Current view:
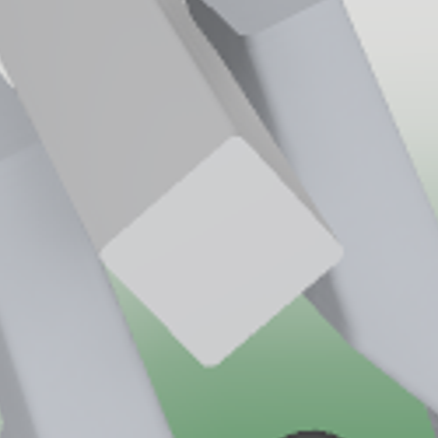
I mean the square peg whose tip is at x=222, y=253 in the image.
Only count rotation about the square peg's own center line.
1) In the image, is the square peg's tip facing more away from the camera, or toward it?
toward

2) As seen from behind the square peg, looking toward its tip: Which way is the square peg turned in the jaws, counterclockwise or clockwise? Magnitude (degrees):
clockwise, 20 degrees
